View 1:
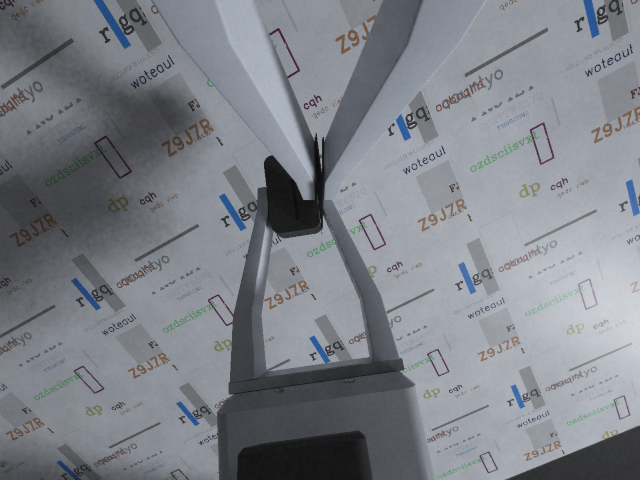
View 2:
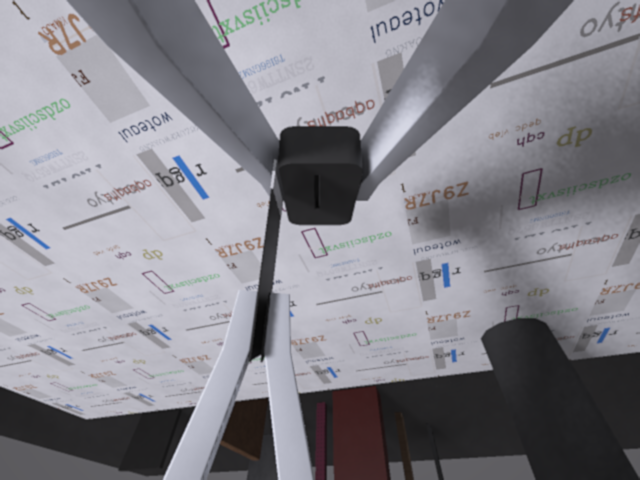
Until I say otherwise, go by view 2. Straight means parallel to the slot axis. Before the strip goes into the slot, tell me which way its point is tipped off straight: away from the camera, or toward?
Toward
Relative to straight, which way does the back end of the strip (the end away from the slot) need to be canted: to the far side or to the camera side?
Camera side
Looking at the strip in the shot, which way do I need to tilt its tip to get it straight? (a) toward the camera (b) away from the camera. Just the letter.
b
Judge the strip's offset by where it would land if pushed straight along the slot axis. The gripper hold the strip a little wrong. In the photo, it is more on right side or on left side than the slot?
Left side
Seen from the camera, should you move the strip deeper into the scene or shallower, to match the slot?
Deeper
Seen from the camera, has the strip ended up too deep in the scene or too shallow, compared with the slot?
Too shallow
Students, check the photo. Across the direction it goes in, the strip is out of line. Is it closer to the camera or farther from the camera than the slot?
Closer
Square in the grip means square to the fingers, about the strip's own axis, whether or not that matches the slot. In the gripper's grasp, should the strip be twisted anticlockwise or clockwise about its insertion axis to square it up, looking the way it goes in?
Clockwise
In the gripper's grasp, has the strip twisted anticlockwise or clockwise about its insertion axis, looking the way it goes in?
Anticlockwise
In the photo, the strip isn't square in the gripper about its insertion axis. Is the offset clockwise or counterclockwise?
Counterclockwise
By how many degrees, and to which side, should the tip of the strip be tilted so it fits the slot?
3.6° to the left
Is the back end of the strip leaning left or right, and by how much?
Left, 3.6°
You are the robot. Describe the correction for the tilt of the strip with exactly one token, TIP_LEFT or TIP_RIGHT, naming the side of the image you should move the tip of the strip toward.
TIP_LEFT
